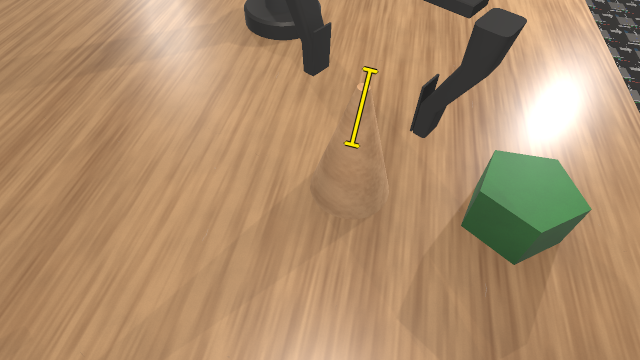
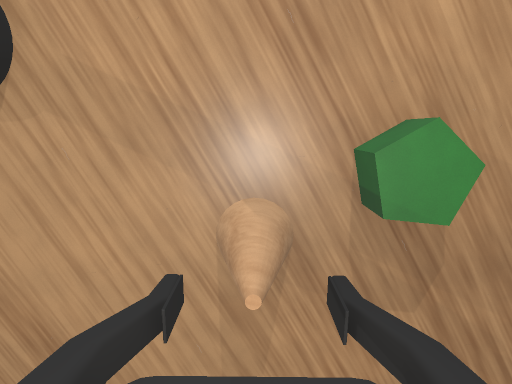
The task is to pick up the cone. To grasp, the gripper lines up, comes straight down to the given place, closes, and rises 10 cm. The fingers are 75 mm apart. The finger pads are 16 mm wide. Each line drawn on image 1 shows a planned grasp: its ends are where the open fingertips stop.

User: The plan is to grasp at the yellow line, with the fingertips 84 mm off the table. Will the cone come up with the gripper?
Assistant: Yes.
